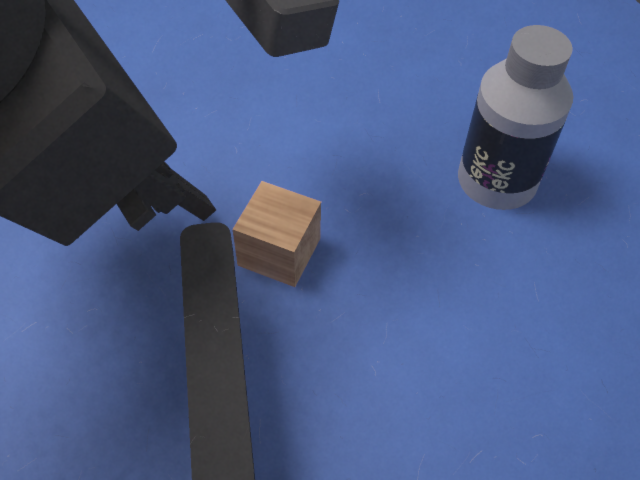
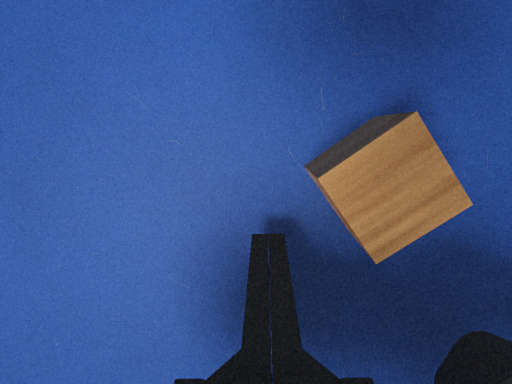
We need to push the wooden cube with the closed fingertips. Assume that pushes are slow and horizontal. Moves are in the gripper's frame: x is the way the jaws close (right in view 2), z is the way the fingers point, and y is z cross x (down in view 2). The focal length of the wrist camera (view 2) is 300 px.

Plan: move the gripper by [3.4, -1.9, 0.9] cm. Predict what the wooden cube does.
It slides along with almost no turn.

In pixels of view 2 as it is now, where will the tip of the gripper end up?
[360, 186]
